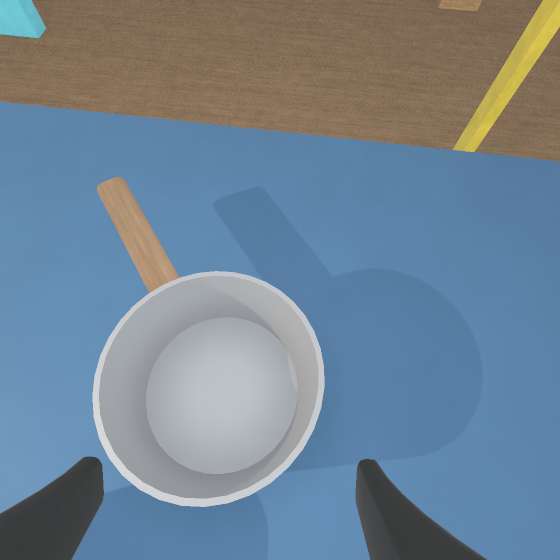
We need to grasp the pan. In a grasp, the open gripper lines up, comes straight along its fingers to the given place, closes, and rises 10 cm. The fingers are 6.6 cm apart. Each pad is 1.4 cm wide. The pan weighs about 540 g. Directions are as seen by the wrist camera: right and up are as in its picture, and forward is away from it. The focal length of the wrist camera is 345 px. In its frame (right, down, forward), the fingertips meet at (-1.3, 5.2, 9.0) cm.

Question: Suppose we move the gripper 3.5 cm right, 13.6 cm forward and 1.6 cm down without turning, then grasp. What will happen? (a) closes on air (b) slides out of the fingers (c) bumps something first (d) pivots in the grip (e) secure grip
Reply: d

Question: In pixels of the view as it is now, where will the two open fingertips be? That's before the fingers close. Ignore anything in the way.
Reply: (263, 383) and (364, 384)

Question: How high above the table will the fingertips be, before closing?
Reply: 3.7 cm
